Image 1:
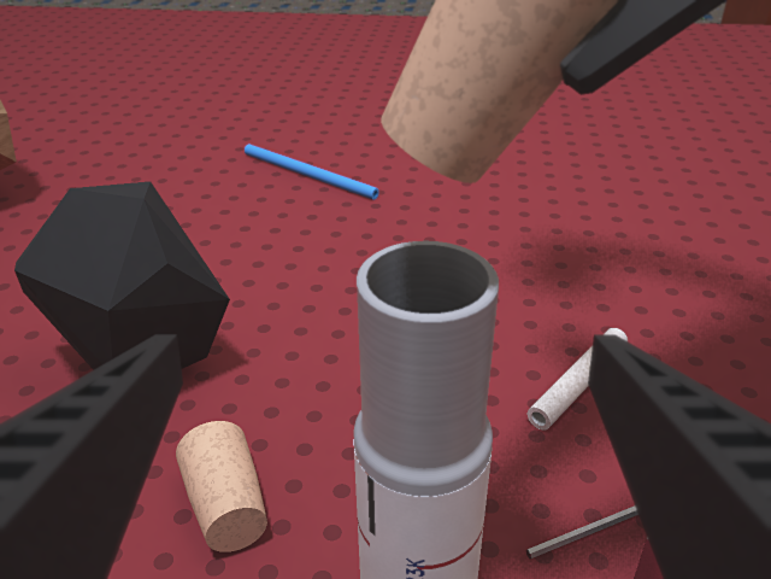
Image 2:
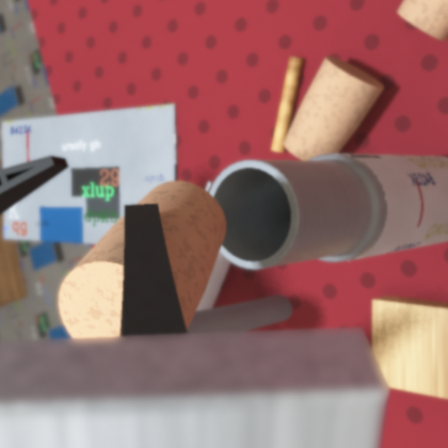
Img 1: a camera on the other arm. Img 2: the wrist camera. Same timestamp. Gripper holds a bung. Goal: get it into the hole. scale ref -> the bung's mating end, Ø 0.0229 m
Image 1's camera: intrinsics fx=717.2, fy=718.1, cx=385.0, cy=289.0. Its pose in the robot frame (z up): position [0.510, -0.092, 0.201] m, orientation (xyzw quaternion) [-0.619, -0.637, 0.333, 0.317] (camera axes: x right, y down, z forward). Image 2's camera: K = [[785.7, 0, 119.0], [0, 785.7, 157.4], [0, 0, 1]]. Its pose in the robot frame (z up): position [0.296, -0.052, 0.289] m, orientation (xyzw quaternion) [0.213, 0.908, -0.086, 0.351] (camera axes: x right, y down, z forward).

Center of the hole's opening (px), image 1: (427, 276)
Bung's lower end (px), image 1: (431, 147)
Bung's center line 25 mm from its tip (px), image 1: (517, 11)
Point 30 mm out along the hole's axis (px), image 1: (432, 126)
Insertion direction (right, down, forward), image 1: [0.01, 0.82, 0.58]
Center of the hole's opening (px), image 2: (249, 214)
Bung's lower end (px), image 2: (183, 219)
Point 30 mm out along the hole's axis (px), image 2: (173, 220)
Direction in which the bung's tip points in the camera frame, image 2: [0.39, -0.42, 0.82]
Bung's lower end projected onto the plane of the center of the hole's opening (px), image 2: (249, 214)
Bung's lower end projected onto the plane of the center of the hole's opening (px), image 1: (427, 276)
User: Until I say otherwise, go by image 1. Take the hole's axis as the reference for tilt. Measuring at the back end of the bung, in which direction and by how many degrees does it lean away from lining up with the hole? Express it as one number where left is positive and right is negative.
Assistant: -30°
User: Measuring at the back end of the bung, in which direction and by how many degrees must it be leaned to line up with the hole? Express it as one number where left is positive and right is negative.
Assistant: +30°
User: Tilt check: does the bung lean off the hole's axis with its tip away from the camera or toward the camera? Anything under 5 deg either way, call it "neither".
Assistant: neither
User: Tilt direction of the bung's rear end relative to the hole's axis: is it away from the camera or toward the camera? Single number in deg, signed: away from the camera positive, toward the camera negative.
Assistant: 4
